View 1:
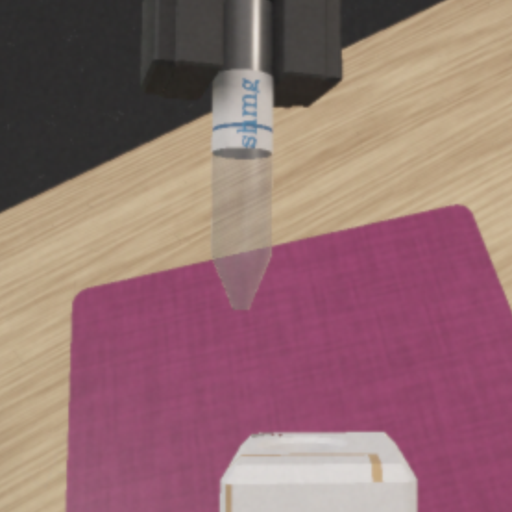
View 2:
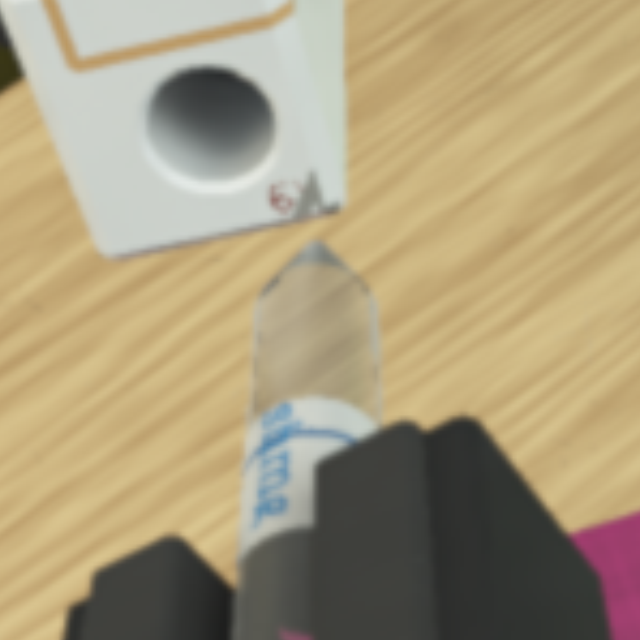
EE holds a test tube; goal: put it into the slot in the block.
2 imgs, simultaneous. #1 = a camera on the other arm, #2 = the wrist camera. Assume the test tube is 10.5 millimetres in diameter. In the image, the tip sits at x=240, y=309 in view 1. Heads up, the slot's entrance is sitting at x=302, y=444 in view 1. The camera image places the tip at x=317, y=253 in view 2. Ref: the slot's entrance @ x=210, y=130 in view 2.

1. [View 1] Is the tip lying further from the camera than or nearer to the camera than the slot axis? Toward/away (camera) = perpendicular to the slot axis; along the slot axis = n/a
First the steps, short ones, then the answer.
View 1: tip at x=240, y=309, slot at x=302, y=444
View 2: tip at x=317, y=253, slot at x=210, y=130
Let g be the gap along the axis, d the offset away from view 1's camera, and s the offset to the right in view 1
s ≈ -10.2 mm
In view 1 it looks 21.8 mm out along the axis: 0.99 g + 0.15 d + 0.01 s = 21.8
In view 2 it looks 9.5 mm out along the axis: 0.49 g + 0.78 d + 0.39 s = 9.5
Solving: g = 21.6 mm, d = 3.7 mm
Answer: Further
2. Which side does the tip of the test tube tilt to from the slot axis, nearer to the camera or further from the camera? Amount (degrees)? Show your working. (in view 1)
If it were straight, the test tube would be seen about 90° from end-on
It's seen about 90° from end-on
Its rear end leans 90 - 90 = 0°
Answer: 0°
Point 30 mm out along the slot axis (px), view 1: x=301, y=258
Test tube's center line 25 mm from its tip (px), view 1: x=242, y=164
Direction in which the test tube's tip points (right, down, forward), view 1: [0.01, 0.99, -0.14]
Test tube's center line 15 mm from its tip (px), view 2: x=315, y=355
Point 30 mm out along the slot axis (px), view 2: x=188, y=305
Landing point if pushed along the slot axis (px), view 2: x=318, y=133
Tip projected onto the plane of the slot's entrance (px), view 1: x=239, y=441
